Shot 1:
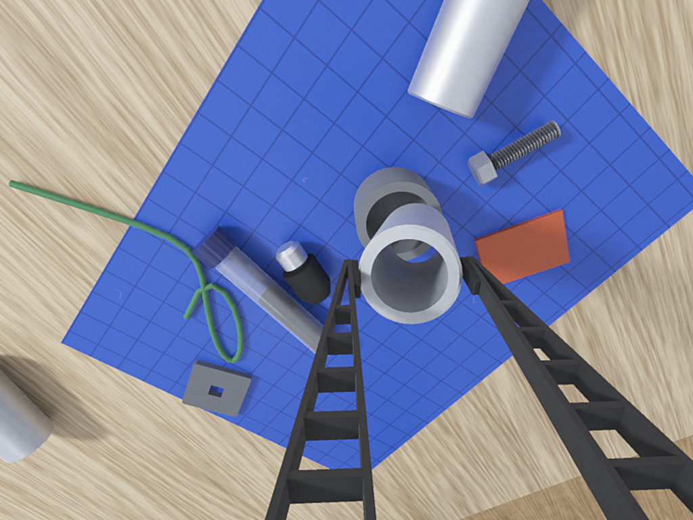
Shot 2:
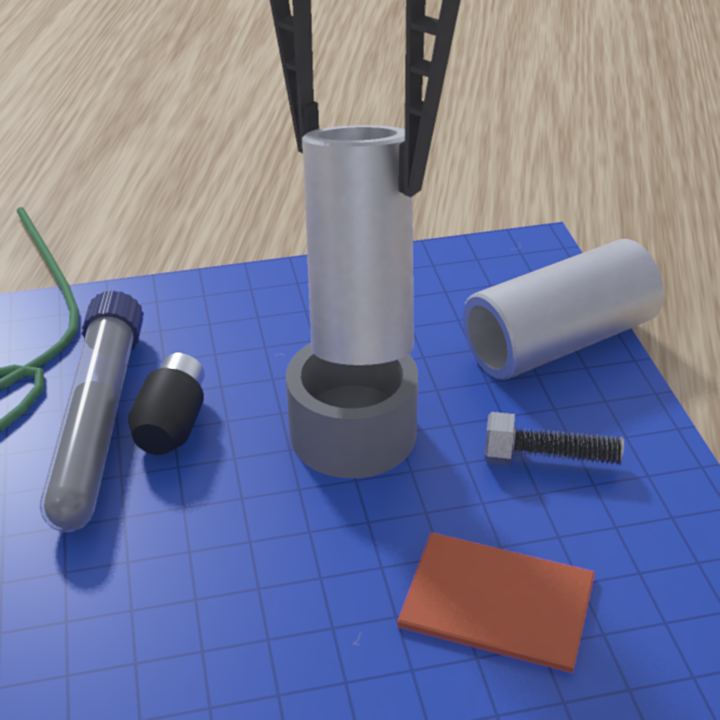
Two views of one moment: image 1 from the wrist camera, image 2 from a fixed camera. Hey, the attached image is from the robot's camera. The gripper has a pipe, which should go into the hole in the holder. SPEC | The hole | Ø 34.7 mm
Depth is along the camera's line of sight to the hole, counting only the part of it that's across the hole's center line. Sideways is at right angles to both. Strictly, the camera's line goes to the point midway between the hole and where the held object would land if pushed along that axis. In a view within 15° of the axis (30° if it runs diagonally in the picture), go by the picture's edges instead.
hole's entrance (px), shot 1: (399, 223)
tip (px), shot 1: (415, 237)
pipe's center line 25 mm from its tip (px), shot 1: (413, 248)
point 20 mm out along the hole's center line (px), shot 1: (405, 240)
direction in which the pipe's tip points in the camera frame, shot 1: [0.19, -0.23, 0.95]
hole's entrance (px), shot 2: (351, 374)
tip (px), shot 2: (362, 346)
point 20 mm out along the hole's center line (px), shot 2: (351, 327)
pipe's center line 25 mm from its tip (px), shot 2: (360, 272)
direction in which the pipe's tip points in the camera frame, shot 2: [0.03, 0.94, 0.34]
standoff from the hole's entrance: 15.4 mm
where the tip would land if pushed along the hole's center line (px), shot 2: (362, 382)
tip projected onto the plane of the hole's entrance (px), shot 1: (409, 225)
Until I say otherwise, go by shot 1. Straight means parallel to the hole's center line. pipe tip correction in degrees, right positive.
-6
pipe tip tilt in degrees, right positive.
6
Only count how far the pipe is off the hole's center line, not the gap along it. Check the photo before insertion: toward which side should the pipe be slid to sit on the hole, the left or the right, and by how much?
The left, 4.7 mm
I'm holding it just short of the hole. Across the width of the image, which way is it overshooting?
To the right.
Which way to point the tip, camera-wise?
Toward the camera.
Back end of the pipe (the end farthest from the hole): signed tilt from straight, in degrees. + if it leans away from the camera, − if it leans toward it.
-18°
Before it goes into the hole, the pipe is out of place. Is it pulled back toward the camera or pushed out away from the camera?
Pushed out
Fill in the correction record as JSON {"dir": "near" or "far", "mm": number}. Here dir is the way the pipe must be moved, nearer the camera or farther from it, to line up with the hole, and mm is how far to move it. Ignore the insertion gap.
{"dir": "near", "mm": 3.2}
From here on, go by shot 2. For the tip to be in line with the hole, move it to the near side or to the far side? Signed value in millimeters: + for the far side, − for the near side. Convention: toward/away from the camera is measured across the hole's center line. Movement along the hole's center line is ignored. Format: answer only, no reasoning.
4.4
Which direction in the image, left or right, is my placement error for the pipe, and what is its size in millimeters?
Right, 3.6 mm
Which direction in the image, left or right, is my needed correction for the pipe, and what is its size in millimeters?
Left, 3.6 mm
